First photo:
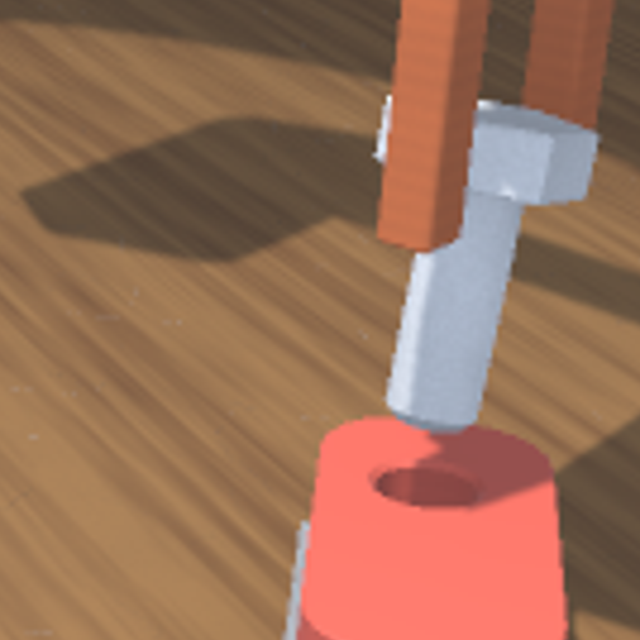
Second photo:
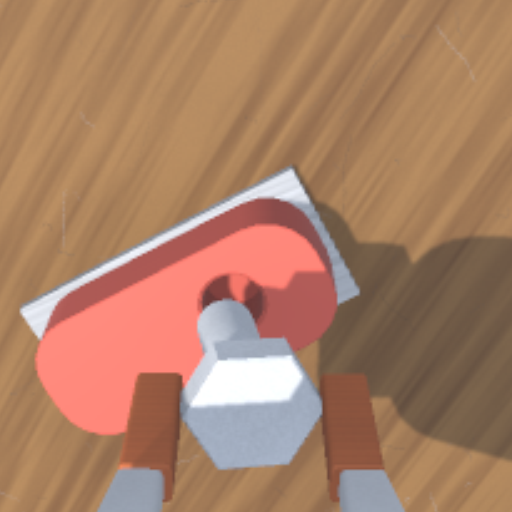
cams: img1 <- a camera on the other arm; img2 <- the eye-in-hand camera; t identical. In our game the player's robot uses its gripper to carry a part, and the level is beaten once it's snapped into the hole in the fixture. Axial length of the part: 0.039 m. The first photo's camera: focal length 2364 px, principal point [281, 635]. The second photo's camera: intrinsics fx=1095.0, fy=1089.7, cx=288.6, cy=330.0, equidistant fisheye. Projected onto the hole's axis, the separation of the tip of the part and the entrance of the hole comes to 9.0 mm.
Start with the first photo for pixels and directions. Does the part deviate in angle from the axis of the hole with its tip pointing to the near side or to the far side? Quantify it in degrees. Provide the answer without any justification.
near side, 8.2 degrees
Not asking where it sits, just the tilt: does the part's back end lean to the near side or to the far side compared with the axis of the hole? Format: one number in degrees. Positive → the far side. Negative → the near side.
8.2
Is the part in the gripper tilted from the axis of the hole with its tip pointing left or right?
left
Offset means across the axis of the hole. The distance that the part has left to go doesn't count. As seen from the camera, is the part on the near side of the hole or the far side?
near
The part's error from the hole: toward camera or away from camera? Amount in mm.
Toward camera, 1 mm.
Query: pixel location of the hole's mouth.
[427, 483]
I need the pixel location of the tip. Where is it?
[428, 422]
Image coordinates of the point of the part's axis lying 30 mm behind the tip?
[478, 187]
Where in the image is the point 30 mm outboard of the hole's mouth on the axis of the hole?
[454, 260]
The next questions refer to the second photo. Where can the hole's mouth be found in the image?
[232, 304]
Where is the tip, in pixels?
[223, 322]
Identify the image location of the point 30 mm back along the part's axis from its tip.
[246, 390]
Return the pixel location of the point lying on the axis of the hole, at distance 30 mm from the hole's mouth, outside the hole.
[229, 368]
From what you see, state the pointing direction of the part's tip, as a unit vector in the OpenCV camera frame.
[-0.19, -0.43, 0.88]
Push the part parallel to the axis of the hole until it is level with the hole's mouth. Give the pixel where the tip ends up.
[225, 304]
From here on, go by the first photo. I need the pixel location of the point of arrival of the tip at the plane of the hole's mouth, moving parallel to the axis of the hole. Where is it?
[420, 487]
